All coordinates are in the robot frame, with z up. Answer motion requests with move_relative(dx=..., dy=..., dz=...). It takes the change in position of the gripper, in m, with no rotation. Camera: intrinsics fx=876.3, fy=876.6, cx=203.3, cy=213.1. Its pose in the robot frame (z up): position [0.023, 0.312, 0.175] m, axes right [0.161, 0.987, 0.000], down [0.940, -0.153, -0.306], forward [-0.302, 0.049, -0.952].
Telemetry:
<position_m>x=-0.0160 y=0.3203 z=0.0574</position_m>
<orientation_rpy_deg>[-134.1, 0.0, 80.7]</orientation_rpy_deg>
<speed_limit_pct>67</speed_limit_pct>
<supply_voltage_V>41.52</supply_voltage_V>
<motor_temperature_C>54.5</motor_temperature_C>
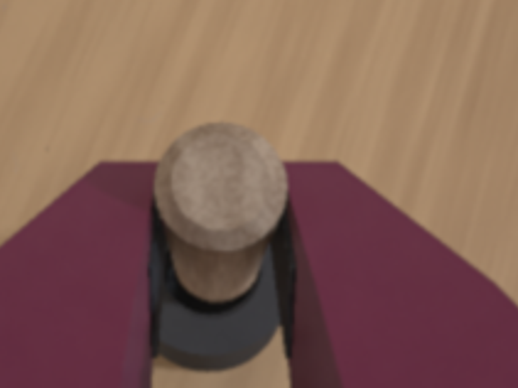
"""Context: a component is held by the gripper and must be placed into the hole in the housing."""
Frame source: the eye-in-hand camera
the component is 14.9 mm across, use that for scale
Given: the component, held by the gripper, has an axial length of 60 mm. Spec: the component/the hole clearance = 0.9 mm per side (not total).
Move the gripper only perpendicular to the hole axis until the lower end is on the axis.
move_relative(dx=0.0008, dy=-0.0015, dz=0.0000)
